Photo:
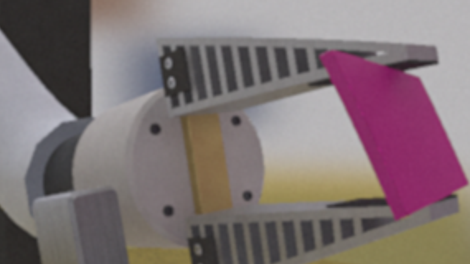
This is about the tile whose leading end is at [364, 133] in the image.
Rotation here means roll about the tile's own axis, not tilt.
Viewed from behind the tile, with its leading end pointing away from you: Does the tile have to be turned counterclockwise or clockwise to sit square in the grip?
counterclockwise
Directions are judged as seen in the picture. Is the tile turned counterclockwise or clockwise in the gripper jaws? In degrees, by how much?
18° counterclockwise
